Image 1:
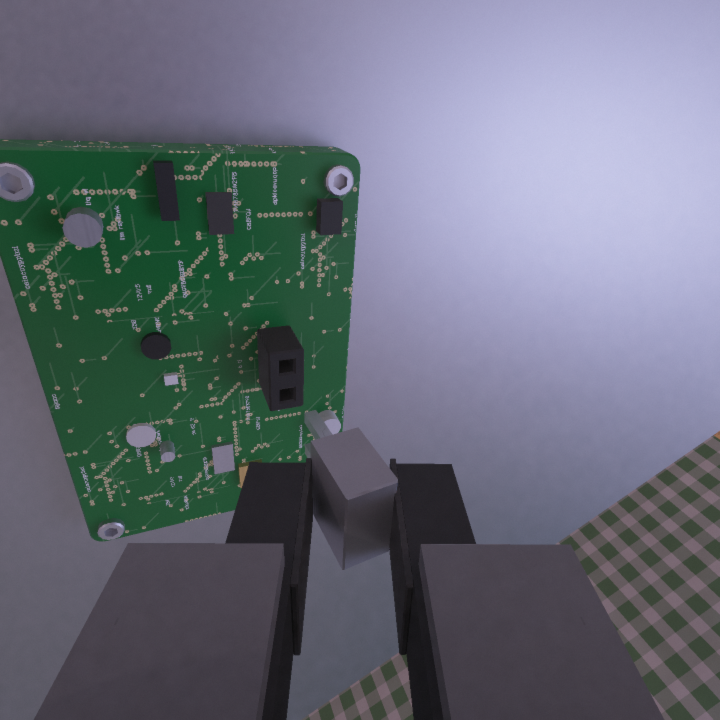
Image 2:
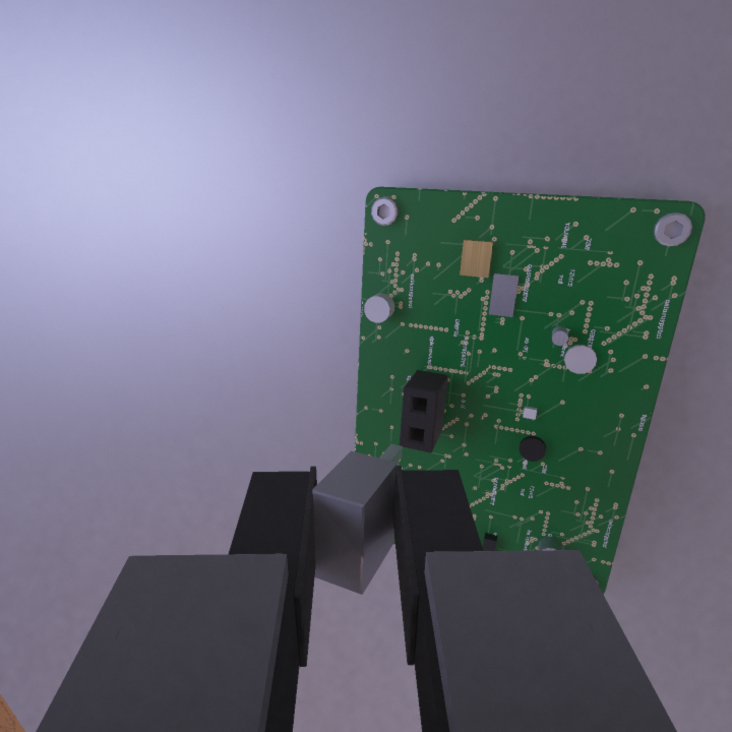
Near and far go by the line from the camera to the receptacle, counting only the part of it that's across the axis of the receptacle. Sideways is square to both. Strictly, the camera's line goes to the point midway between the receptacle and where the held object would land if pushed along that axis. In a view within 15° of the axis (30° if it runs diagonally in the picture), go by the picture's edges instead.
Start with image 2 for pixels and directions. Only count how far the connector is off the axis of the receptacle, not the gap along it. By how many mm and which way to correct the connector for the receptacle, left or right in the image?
1.1 mm left
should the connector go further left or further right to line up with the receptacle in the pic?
further left
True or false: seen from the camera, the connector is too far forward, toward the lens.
False
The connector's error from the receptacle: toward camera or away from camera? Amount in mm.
Away from camera, 1.0 mm.
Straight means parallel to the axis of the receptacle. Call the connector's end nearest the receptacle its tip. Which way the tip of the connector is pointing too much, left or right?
It points too much to the right.
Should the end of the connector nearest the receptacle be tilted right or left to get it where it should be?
left
